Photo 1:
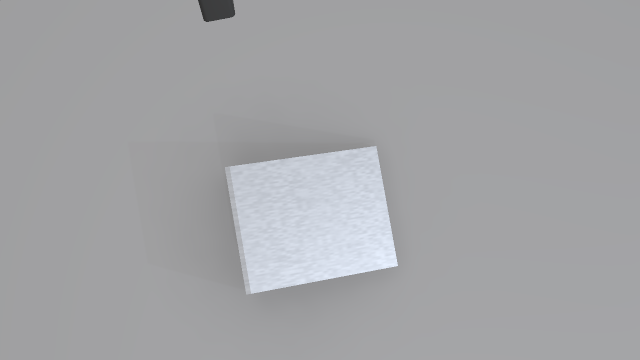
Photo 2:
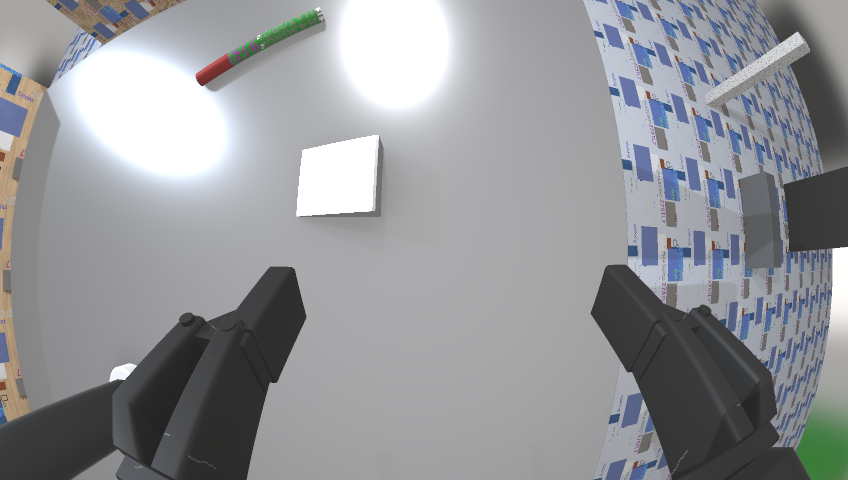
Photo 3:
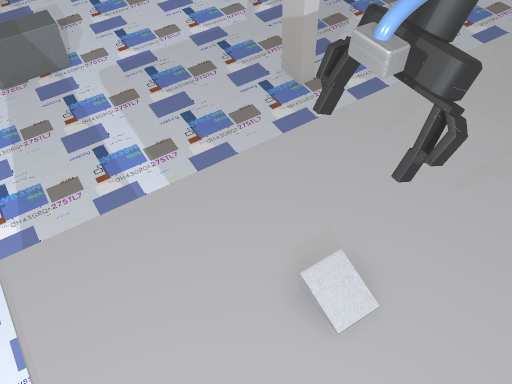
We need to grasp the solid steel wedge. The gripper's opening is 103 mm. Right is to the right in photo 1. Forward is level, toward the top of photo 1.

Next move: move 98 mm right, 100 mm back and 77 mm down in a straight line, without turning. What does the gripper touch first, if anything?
Nothing
